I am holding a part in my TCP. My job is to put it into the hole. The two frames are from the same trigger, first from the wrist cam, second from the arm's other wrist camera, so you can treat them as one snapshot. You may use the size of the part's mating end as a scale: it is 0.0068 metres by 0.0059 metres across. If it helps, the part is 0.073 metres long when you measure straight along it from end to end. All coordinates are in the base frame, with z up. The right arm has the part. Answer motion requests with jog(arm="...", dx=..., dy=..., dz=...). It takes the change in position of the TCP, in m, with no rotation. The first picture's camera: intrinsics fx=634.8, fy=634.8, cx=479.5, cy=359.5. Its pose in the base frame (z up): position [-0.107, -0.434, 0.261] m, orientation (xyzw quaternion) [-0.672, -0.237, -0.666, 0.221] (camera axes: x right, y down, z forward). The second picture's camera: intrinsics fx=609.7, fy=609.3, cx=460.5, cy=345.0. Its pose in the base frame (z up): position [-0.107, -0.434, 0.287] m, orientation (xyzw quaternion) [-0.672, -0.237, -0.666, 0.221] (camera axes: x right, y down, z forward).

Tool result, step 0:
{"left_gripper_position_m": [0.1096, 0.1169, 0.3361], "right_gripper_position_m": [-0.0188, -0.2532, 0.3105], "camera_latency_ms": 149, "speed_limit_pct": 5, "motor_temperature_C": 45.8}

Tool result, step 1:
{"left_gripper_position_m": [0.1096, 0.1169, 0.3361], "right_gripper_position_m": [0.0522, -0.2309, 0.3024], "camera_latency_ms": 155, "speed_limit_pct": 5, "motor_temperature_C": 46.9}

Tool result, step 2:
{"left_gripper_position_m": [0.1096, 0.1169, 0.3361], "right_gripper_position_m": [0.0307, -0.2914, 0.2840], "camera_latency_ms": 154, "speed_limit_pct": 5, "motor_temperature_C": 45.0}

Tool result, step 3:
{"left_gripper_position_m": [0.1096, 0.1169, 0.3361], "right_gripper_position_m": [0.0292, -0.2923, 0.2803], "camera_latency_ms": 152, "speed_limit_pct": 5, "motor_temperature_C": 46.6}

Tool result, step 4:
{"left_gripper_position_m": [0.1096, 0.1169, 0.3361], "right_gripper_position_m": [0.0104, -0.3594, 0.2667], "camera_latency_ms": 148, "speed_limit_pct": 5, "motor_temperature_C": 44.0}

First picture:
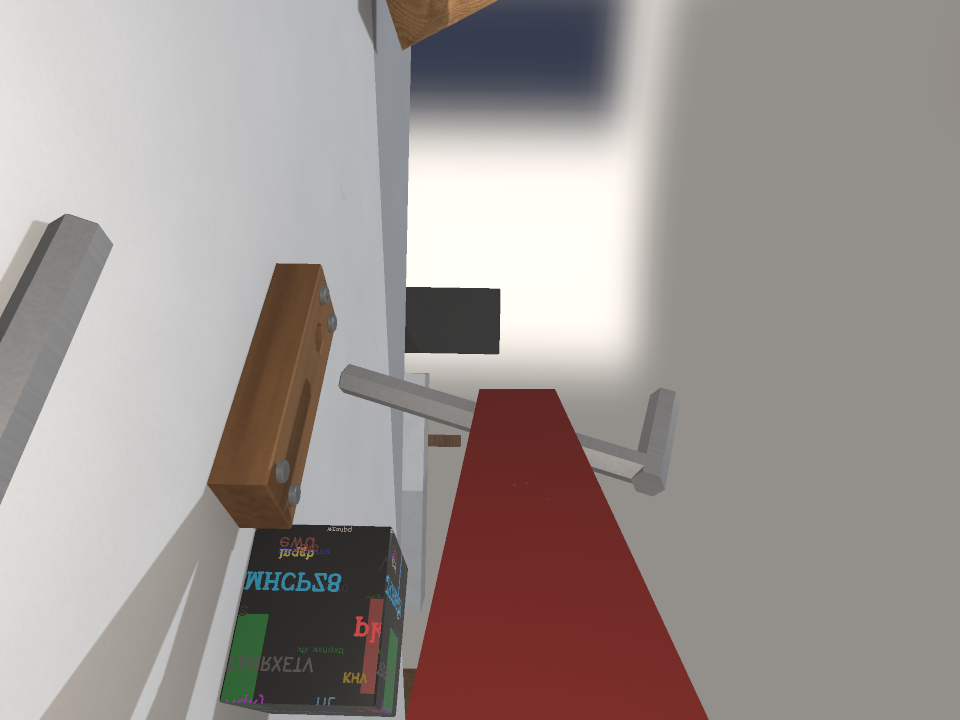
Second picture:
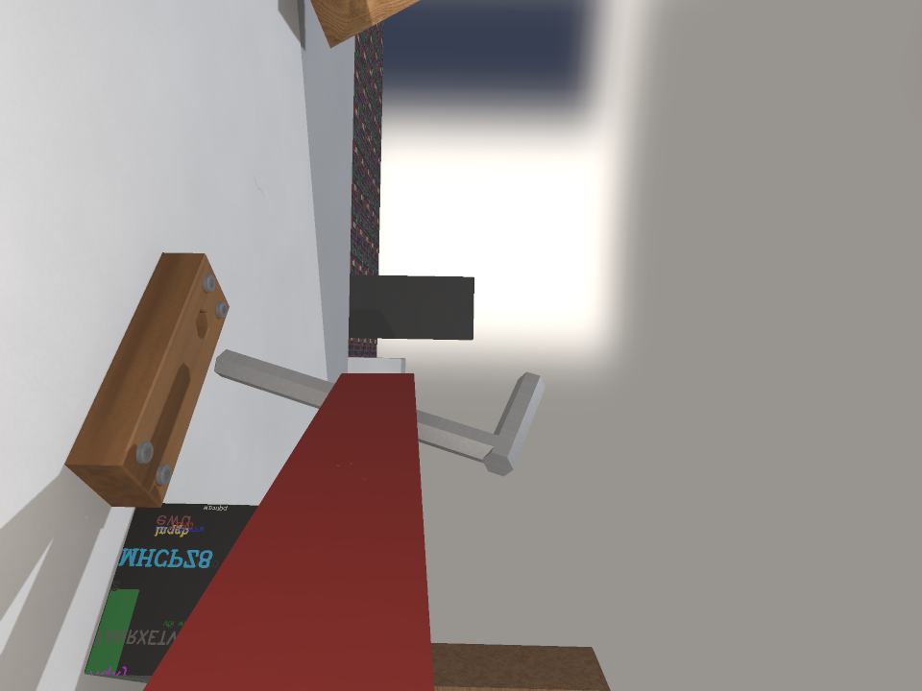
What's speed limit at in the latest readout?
5%

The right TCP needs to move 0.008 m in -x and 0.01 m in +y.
jog(arm="right", dx=-0.0080, dy=0.0100, dz=0.0000)
